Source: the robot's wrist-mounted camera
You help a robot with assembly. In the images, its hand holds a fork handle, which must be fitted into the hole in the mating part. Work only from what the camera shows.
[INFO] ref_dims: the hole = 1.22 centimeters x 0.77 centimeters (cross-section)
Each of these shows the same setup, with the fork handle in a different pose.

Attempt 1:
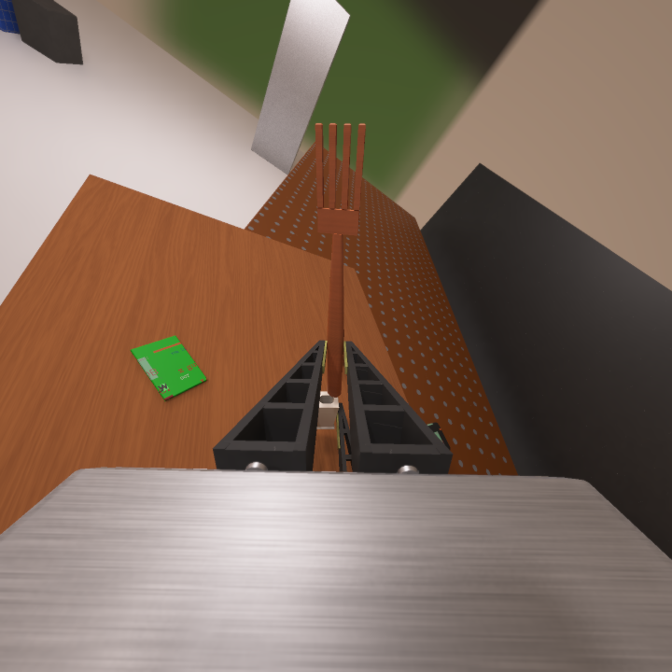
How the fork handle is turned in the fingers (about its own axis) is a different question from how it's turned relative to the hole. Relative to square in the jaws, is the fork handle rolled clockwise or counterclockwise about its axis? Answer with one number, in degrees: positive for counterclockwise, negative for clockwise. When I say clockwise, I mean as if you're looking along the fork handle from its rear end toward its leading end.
-11

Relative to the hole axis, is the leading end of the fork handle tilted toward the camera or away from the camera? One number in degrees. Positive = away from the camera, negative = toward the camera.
-5

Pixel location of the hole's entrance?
(326, 399)

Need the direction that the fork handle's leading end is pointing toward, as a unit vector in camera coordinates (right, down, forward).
[-0.02, 0.78, 0.63]

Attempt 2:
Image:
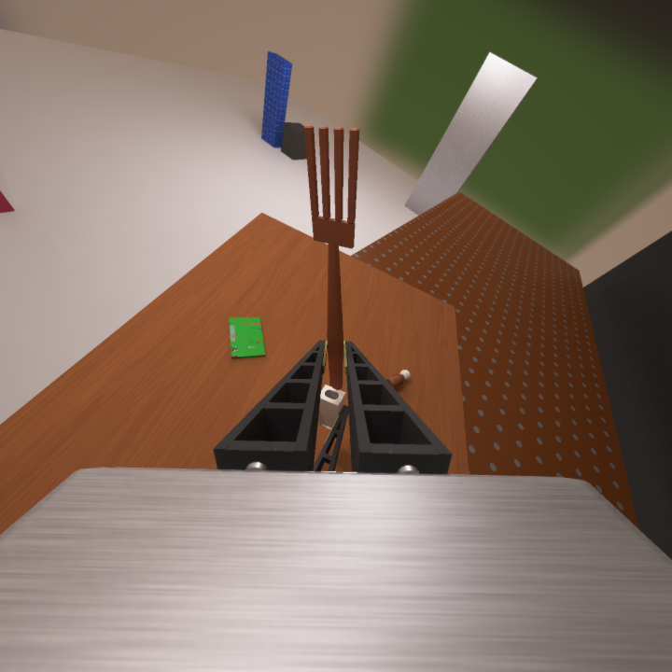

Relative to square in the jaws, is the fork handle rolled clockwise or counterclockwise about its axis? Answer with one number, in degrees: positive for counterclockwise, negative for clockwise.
-25

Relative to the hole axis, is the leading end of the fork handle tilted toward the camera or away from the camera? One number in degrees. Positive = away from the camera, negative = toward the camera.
9

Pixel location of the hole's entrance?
(331, 394)

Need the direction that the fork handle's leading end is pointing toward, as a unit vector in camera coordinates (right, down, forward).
[0.01, 0.67, 0.74]
